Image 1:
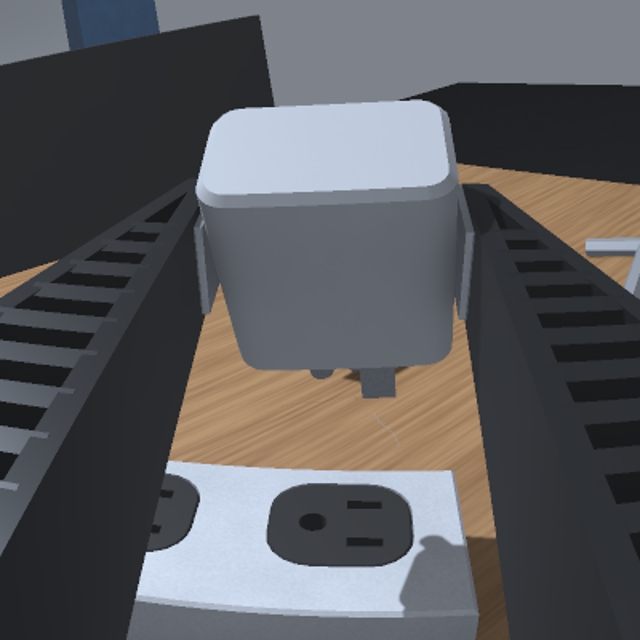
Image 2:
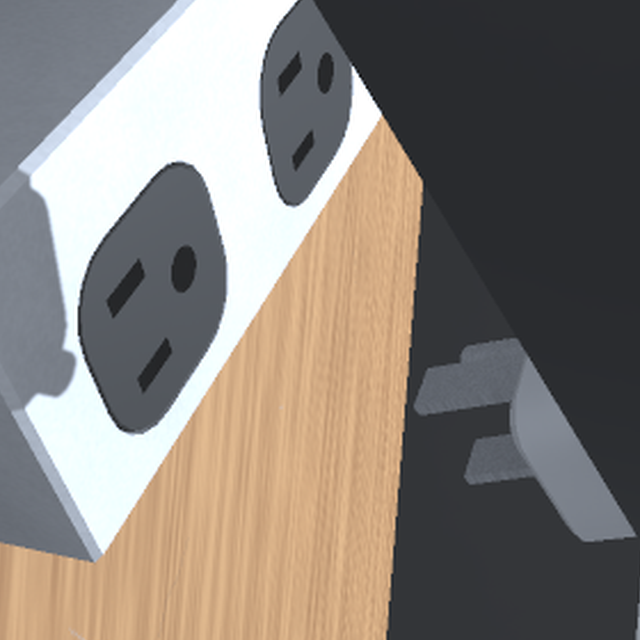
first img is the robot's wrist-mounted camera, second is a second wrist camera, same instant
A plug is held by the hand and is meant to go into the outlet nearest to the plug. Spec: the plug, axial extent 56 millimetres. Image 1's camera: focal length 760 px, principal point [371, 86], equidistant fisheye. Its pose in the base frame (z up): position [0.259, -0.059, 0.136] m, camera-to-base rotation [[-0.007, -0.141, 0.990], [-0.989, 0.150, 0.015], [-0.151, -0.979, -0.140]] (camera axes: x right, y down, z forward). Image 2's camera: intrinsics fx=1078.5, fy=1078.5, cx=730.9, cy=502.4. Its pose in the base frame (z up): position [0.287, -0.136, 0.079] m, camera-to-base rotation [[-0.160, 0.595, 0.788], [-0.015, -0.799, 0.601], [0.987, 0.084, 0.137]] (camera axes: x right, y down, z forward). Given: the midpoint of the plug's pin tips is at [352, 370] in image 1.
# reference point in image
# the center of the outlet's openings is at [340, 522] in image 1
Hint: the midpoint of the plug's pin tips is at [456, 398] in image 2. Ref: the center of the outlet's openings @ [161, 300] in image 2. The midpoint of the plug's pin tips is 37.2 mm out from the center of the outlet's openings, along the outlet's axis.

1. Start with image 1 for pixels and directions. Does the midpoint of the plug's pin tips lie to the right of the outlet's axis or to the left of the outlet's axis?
Right
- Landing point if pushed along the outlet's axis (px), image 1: [351, 513]
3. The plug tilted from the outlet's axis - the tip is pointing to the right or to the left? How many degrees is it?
4 deg right
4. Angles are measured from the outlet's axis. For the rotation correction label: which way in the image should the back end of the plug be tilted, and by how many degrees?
Right, 4°
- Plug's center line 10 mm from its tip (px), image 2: [529, 386]
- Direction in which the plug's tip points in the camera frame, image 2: [-0.96, 0.11, 0.27]
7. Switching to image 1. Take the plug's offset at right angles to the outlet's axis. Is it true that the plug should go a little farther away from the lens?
No
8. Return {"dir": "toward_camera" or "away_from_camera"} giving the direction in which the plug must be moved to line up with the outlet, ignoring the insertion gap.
{"dir": "toward_camera"}
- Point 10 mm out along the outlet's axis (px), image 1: [340, 487]
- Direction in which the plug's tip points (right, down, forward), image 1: [0.05, 0.83, 0.55]
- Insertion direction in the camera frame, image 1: [-0.02, 0.99, 0.14]
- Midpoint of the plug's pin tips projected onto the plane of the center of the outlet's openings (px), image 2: [160, 331]
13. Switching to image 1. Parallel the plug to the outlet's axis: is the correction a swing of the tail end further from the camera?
Yes
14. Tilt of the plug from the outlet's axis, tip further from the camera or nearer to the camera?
Further
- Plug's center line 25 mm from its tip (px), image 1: [342, 287]
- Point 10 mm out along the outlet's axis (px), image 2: [242, 318]
